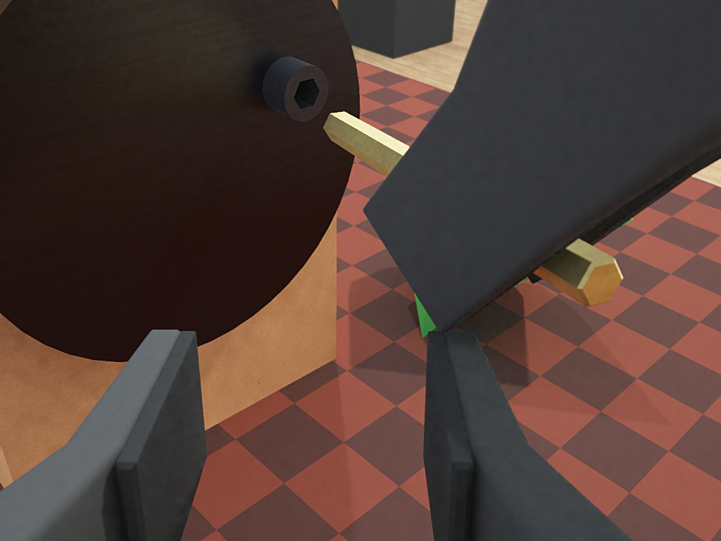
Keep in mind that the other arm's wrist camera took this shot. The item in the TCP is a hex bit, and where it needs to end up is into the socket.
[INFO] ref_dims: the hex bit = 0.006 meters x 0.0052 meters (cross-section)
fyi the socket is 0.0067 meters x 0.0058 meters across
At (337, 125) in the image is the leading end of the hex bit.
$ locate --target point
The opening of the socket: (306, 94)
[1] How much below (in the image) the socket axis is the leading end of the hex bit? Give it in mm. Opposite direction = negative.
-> 3
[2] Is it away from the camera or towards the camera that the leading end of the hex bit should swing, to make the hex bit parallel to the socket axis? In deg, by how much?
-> 21° towards
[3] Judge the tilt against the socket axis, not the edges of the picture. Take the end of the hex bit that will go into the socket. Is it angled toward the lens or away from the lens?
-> Away from the lens
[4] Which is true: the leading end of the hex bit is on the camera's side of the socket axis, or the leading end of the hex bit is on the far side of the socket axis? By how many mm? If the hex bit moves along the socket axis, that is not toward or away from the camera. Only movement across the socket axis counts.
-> 1 mm to the far side
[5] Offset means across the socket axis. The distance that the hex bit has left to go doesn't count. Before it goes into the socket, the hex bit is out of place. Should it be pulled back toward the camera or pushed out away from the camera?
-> Pulled back
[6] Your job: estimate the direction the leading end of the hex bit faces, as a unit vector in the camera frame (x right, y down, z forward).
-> [-0.38, -0.38, 0.84]
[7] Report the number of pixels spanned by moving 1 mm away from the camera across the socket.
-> 3.7
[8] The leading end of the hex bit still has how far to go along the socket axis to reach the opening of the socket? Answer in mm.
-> 10 mm
